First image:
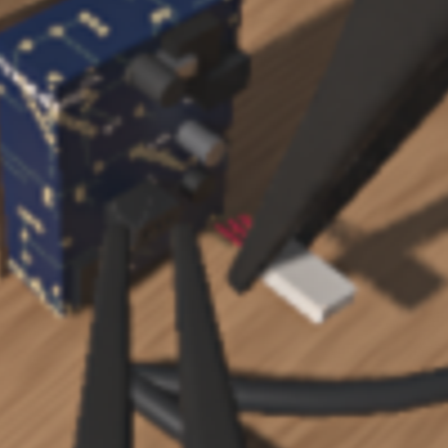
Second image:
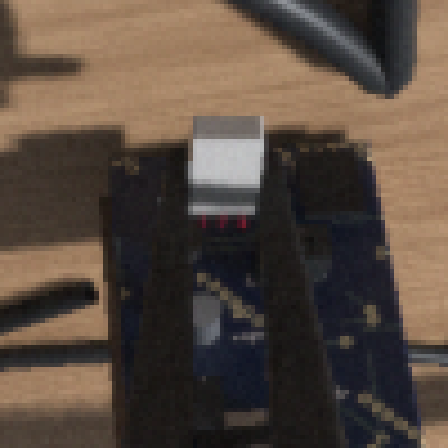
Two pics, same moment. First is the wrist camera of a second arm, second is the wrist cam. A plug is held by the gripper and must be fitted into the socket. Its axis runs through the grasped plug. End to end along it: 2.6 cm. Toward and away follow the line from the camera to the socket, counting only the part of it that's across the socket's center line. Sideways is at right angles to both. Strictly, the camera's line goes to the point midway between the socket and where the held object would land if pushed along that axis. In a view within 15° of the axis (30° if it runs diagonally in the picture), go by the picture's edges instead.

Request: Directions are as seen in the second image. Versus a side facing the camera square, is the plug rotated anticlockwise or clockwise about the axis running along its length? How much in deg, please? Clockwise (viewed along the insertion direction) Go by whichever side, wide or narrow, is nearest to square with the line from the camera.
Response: Unclear from this view: somewhere between 13 degrees clockwise and 15 degrees anticlockwise. I'd look again from closer, or from another side.
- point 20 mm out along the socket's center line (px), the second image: (306,172)
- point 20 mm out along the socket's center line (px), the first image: (236,292)
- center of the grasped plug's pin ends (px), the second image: (221,225)
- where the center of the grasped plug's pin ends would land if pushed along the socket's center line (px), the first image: (202,199)
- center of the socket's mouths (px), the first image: (158,226)
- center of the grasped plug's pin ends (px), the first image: (230,221)
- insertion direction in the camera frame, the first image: [-0.64, -0.55, 0.54]
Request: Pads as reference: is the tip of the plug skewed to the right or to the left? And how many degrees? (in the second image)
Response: 0 degrees
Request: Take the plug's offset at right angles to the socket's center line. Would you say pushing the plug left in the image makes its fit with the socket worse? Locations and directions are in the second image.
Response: Yes
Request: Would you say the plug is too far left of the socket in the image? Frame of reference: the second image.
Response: Yes
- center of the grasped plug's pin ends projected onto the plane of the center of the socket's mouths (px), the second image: (219,248)
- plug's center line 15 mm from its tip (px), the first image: (290,269)
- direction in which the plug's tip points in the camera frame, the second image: [0.00, 0.51, 0.86]
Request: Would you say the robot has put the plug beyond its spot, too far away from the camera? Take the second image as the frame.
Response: No
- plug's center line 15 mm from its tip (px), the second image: (225,172)
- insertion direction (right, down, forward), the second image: [0.00, 0.53, 0.85]
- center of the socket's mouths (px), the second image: (293,242)
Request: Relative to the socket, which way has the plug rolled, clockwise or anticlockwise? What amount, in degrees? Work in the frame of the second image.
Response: Hard to tell from this view: somewhere between 15 degrees clockwise and 13 degrees anticlockwise. A closer look or another angle would help.
